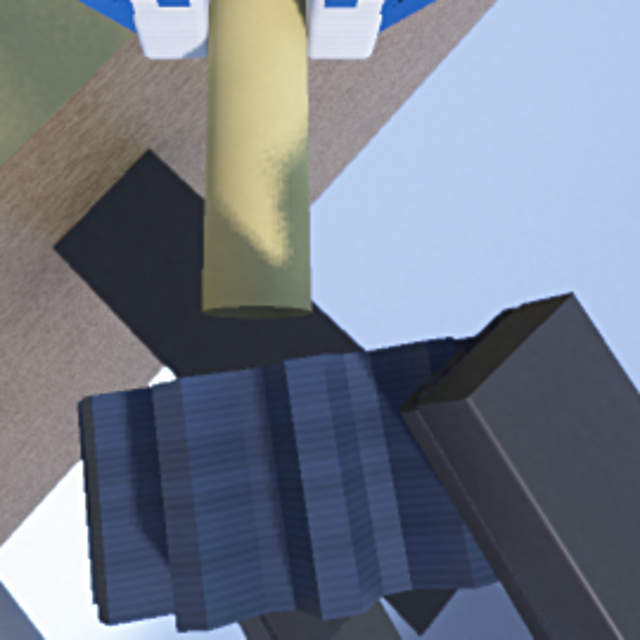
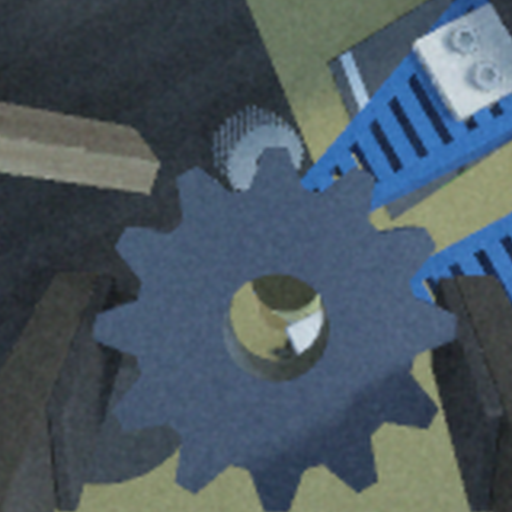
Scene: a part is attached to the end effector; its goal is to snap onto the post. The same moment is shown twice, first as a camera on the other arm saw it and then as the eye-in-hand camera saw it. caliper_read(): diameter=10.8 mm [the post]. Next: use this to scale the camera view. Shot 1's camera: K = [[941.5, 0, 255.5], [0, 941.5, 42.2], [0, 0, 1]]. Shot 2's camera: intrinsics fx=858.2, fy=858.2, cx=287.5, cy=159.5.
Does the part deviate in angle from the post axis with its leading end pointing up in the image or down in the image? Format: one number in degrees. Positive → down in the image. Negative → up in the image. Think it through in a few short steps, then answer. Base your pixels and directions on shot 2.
Leading end at [276, 313]
10 mm back along its center line: [276, 320]
If it were straight, that would be at [272, 310]
The difference has a component of 10.7 px down in the image
At about 7.63 px/mm, that's 10.7 / 7.63 = 1.4 mm
Its back end leans asin(1.4 / 10) = 8° that way, so its leading end points up in the image
So: -8
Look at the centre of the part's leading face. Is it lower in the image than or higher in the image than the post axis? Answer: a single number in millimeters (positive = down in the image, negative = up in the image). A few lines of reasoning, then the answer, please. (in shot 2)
Leading end at [276, 313], post at [286, 276]
Gap along the axis ≈ 4.8 mm
Pushed straight on, it lands at [278, 314]
Its miss has a component of 38.1 px down in the image
Scale that way ≈ 6.7 px/mm
Offset = 38.1 / 6.7 = 5.7 mm
So: 5.7
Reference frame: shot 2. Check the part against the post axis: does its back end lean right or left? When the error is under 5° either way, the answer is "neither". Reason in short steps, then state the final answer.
Leading end at [276, 313]
10 mm back along its center line: [276, 320]
If it were straight, that would be at [272, 310]
The difference has a component of 3.6 px right
At about 7.5 px/mm, that's 3.6 / 7.5 = 0.5 mm
Its back end leans asin(0.5 / 10) = 3° that way, so its leading end points left
So: neither
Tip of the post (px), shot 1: [257, 312]
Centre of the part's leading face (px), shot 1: [301, 366]
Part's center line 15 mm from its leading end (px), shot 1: [327, 532]
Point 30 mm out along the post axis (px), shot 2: [276, 255]
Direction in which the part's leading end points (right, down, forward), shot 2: [-0.01, 0.07, 1.00]
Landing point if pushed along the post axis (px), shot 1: [300, 316]
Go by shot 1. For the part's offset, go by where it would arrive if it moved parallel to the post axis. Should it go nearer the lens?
Yes
